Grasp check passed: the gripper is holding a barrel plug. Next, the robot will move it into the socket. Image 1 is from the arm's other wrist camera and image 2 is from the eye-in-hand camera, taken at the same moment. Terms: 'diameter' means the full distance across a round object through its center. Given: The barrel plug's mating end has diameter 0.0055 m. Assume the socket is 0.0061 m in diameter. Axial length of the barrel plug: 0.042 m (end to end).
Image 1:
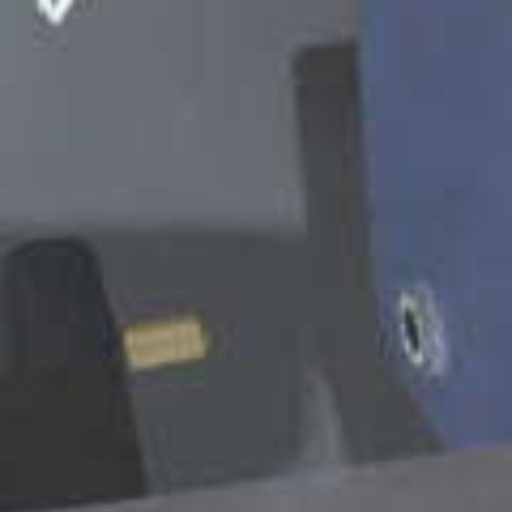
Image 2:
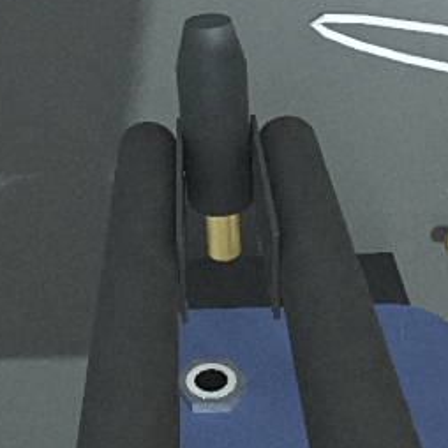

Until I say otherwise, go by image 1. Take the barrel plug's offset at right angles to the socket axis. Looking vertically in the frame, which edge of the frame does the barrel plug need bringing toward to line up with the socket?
The bottom edge
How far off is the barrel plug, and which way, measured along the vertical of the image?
4 mm toward the top
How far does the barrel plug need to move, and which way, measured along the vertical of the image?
4 mm toward the bottom
